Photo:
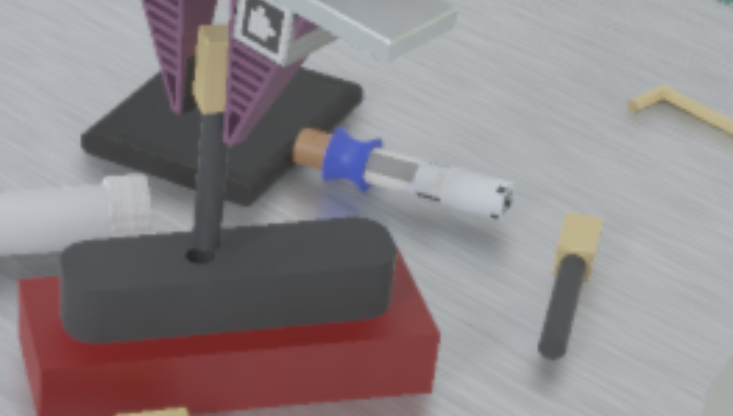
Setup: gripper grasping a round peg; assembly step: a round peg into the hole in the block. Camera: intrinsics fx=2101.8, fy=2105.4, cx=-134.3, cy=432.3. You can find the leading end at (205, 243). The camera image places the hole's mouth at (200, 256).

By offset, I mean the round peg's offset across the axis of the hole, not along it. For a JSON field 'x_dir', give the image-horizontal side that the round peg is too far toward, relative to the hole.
right
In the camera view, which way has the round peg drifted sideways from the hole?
To the right
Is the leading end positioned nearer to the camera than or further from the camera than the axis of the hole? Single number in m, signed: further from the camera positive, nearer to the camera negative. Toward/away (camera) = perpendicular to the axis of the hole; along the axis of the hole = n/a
-0.0013
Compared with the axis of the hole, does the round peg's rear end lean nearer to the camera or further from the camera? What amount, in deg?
further, 1.7°
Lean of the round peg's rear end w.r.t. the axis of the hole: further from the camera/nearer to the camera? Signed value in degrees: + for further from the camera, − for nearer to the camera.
1.7
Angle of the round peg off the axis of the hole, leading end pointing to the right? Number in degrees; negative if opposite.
-1.1
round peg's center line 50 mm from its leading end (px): (220, 79)
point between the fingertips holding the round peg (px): (207, 124)
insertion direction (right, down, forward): [0.05, 0.78, 0.63]
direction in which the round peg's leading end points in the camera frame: [0.03, 0.79, 0.61]
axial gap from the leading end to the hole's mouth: 0.0050 m
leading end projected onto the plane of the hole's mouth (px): (205, 258)
